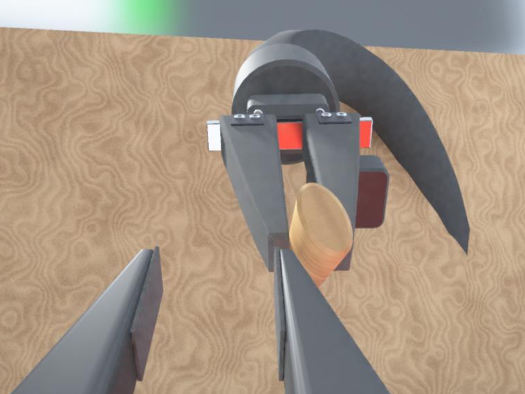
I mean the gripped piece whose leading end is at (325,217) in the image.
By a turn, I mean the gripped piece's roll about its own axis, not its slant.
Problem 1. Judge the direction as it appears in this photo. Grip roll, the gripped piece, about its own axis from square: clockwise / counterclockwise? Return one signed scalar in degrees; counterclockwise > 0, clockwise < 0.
25.0
